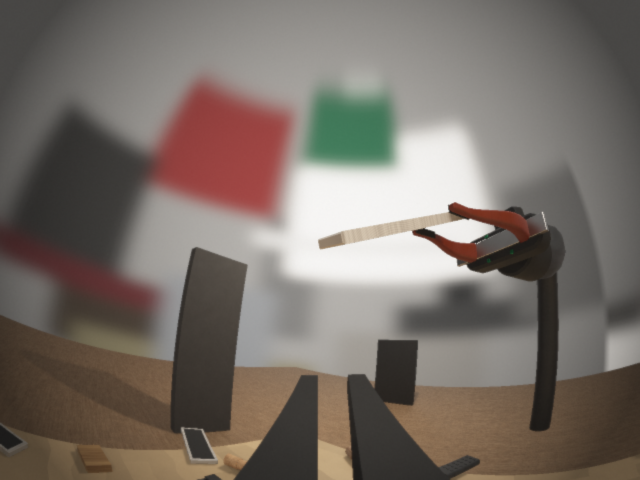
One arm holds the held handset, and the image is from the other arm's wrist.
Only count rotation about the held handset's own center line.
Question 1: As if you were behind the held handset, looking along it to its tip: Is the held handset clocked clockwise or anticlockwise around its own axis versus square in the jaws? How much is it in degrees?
anticlockwise, 13°
